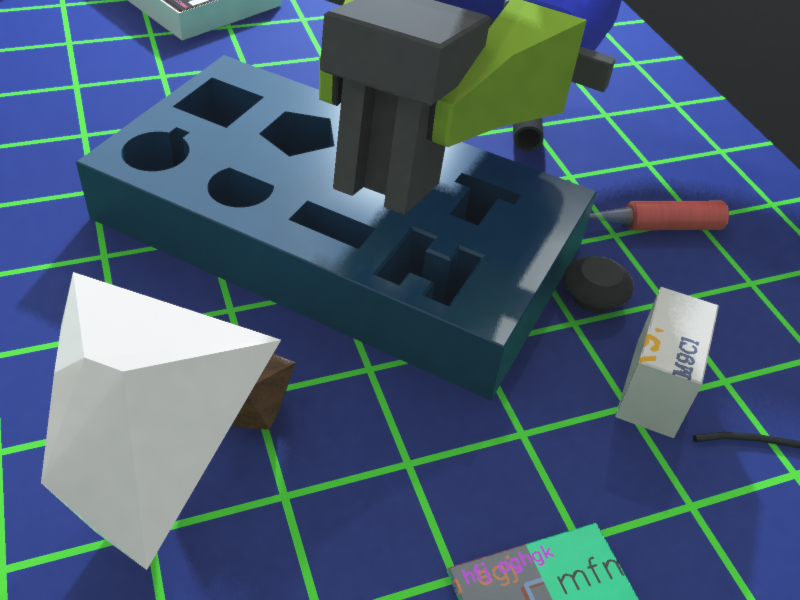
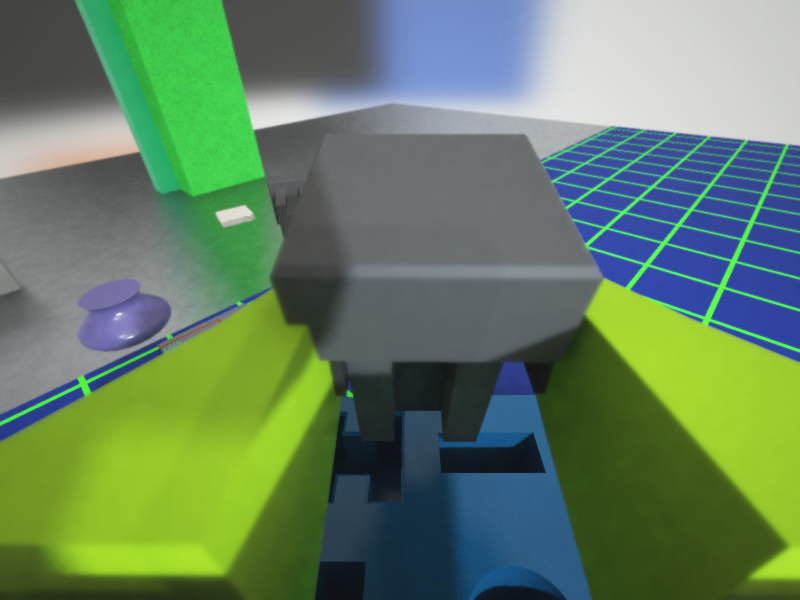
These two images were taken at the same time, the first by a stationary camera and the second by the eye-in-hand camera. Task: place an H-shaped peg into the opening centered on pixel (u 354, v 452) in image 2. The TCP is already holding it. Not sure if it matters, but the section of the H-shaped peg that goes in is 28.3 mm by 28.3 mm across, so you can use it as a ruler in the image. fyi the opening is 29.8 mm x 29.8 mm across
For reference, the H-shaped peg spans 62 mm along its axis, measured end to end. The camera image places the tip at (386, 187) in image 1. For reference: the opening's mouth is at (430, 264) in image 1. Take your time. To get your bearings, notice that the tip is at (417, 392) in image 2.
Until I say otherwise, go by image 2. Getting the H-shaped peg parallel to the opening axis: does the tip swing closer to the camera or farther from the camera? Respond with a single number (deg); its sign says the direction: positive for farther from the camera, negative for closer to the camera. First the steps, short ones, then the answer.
Tip at (417, 392)
50 mm back along its center line: (425, 248)
If it were straight, that would be at (415, 222)
The difference has a component of 23.3 px closer to the camera
At about 2.47 px/mm, that's 23.3 / 2.47 = 9.4 mm
Its back end leans asin(9.4 / 50) = 11° that way, so its tip points farther from the camera
So: -11
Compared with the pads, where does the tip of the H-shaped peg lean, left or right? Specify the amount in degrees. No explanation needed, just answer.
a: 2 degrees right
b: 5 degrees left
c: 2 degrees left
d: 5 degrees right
c
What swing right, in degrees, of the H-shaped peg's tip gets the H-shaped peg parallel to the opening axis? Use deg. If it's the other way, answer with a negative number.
0
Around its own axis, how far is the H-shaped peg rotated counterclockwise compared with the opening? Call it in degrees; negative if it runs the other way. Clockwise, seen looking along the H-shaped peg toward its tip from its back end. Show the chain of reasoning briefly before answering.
Across its tip, its midline runs from (369, 391) to (465, 392)
Matched to the opening, that would run from (369, 391) to (465, 392)
So it's rolled about 0°
So: 0
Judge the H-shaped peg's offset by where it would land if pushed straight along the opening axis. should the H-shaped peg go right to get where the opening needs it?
no
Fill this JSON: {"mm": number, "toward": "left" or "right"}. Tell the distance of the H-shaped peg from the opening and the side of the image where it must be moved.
{"mm": 20.1, "toward": "left"}
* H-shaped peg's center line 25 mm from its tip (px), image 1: (395, 123)
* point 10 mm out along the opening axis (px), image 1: (432, 245)
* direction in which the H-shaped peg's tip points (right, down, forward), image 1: [-0.13, 0.81, 0.58]
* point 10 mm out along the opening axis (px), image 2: (351, 433)
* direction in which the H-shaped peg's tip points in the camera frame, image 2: [0.00, 0.69, 0.72]
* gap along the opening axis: 28.1 mm
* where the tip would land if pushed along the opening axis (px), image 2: (418, 450)
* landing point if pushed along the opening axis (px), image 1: (382, 245)
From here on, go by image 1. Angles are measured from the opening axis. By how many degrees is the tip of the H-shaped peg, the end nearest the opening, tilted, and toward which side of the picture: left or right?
2° to the left
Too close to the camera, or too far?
Too far.
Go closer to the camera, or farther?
Closer.
